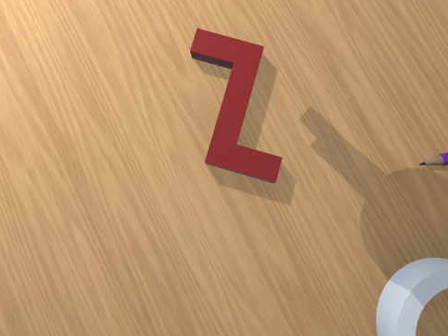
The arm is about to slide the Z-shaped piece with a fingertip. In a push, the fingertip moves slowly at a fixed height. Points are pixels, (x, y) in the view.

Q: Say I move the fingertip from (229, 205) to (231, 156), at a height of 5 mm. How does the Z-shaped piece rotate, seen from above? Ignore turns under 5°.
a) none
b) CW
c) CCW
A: a
